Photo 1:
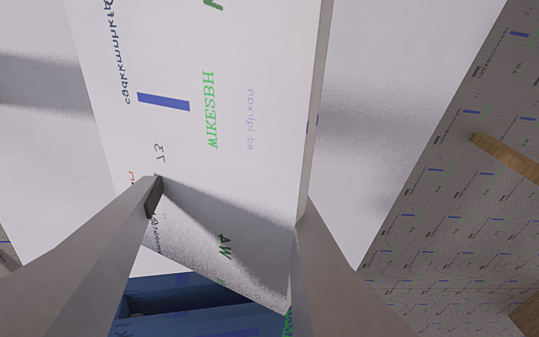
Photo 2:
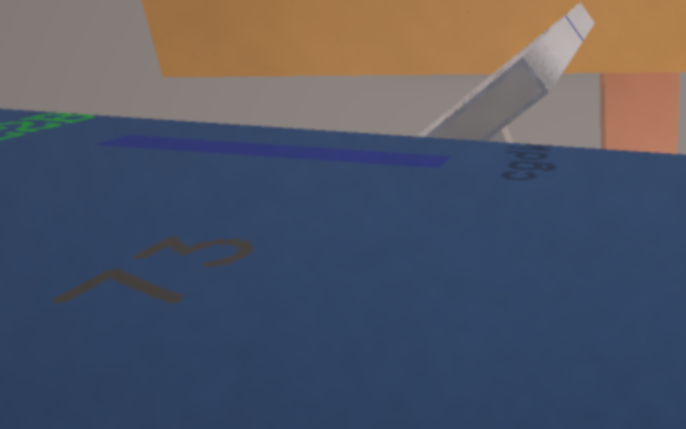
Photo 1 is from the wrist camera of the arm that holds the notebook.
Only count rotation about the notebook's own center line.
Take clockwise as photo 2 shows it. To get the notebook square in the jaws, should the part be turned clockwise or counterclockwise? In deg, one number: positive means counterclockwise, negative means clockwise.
-28

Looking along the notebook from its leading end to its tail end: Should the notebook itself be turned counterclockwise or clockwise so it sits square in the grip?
Clockwise

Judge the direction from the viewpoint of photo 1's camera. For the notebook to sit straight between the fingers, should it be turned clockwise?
No
